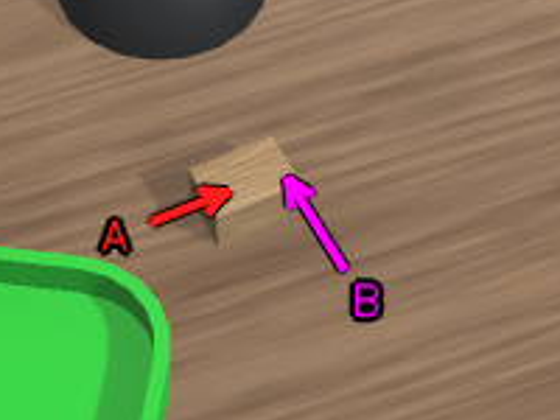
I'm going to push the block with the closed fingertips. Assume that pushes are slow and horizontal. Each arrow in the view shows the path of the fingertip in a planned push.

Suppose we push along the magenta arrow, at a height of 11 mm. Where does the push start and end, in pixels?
From (343, 267) to (288, 180)

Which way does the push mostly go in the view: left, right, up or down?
up

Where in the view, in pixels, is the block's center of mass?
(245, 190)

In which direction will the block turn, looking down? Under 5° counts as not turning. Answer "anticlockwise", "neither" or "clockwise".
anticlockwise
